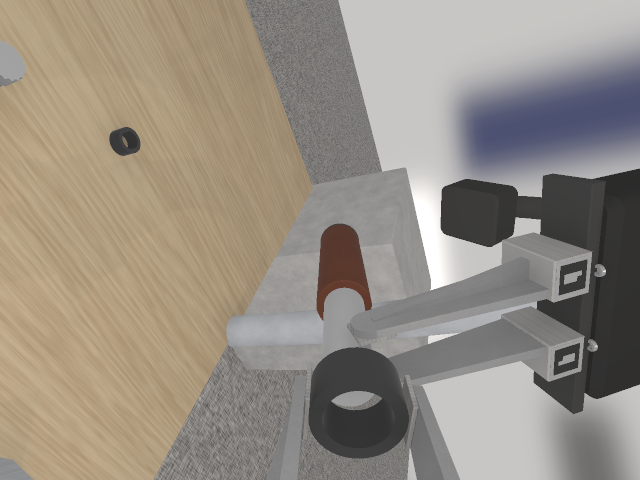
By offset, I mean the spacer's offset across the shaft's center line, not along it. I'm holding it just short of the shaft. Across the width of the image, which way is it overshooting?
To the right.
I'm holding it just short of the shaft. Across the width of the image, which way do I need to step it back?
To the left.
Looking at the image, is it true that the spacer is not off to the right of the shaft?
No
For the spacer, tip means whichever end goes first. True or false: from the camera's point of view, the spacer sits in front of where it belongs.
True
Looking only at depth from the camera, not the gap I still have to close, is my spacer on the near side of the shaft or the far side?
It's on the near side.
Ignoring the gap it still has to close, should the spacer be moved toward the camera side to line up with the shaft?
No
